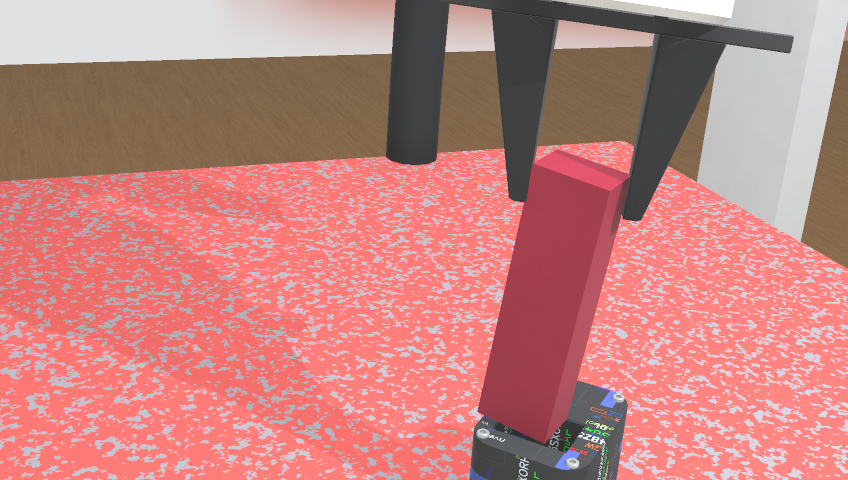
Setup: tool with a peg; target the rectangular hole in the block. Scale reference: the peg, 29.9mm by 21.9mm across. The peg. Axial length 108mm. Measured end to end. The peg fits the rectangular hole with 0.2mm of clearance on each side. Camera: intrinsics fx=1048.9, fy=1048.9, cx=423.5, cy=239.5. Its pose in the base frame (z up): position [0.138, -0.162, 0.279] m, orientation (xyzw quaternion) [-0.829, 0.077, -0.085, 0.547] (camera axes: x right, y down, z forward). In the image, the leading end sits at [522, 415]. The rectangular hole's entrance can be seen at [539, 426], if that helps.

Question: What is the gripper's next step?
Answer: Swing the peg's top 6.4 deg left, pivoting on its leading end. Twist it 2.8 deg counterclockwise, as seen from its top. Shift the peg 7.3 mm right and 3.2 mm closer to the camera. Then guide it straight in.
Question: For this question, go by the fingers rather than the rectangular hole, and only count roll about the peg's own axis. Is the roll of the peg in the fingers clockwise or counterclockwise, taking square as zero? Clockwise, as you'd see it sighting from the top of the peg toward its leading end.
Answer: clockwise
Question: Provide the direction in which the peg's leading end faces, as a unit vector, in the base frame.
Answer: [-0.09, 0.07, -0.99]
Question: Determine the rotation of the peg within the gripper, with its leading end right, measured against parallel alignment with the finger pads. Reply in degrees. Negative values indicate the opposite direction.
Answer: -3.3
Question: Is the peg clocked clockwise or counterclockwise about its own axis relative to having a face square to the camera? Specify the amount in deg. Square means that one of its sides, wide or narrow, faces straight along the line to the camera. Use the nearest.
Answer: 18.1 deg clockwise
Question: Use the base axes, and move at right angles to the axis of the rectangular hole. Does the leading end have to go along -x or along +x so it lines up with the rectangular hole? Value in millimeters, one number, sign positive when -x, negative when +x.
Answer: -5.6
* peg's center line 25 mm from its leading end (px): [535, 363]
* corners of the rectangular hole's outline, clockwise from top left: [515, 402], [585, 424], [565, 451], [493, 428]
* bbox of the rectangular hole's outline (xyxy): [493, 402, 585, 451]
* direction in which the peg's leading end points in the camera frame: [-0.16, 0.89, 0.43]
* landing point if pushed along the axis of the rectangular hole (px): [521, 419]
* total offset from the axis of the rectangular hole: 8.0 mm
